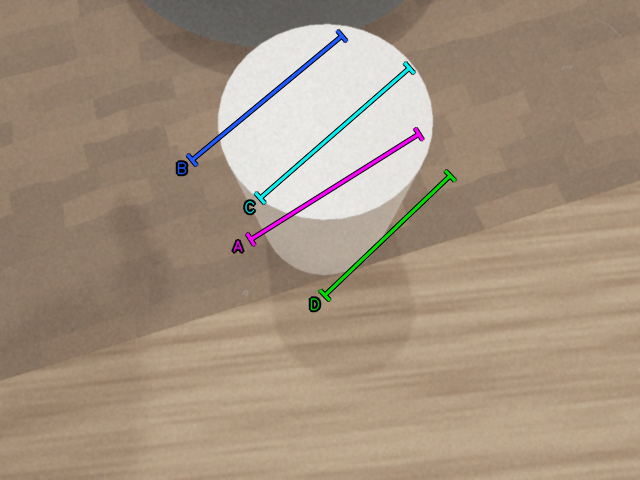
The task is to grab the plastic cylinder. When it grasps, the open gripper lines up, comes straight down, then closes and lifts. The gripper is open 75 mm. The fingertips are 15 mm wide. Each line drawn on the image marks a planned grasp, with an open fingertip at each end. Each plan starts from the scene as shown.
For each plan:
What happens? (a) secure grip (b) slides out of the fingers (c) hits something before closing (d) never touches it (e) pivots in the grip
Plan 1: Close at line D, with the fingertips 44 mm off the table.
b
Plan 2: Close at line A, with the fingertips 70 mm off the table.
a
